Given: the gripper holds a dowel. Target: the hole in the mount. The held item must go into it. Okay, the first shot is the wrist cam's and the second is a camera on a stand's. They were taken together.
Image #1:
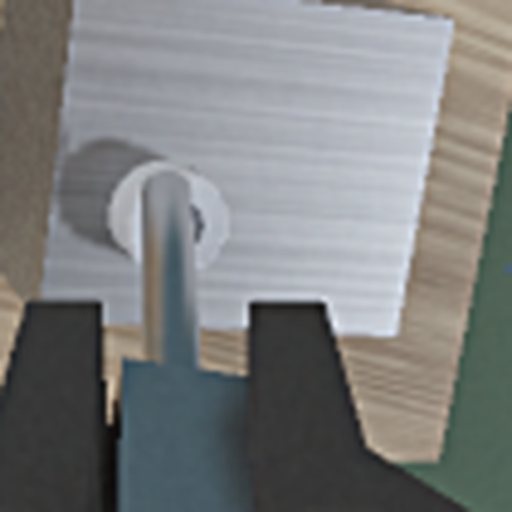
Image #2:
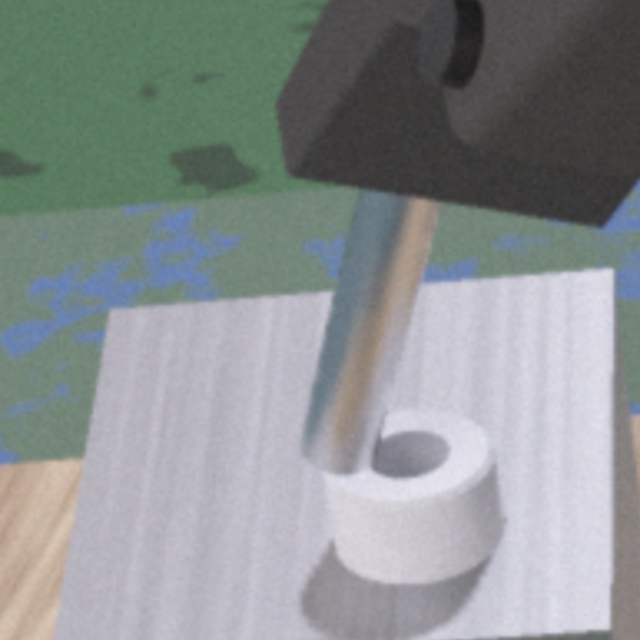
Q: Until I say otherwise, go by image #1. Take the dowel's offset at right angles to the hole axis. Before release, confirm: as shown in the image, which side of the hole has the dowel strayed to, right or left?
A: Left
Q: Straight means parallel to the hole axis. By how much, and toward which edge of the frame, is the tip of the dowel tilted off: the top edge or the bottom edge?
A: 15° toward the top edge
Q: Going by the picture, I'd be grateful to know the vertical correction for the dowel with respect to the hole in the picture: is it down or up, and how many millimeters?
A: Down, 4.2 mm
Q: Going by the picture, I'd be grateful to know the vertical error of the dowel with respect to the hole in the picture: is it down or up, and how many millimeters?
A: Up, 4.2 mm
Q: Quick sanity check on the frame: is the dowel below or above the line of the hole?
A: Above
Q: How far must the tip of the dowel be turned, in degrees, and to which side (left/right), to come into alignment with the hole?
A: 17 degrees, left
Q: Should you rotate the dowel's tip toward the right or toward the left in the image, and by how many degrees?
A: Toward the left, 17°
